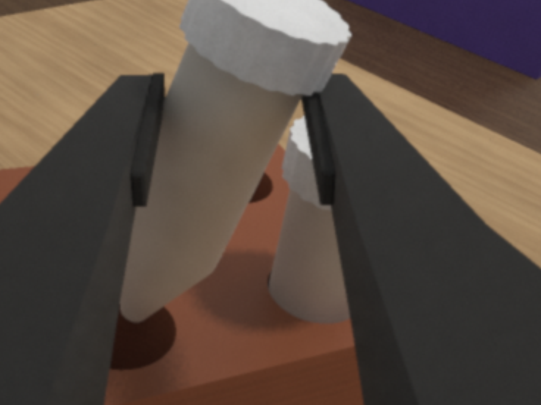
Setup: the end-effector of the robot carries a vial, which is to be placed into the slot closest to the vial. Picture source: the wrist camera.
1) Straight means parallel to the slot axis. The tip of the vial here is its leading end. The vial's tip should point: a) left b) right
b
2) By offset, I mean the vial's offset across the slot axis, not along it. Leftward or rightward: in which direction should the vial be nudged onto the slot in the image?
Leftward
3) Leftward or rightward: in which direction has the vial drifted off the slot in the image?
Rightward
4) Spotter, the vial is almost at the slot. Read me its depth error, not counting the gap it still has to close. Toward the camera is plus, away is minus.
+1.0 mm
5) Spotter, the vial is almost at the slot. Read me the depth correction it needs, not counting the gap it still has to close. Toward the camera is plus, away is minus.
-1.0 mm
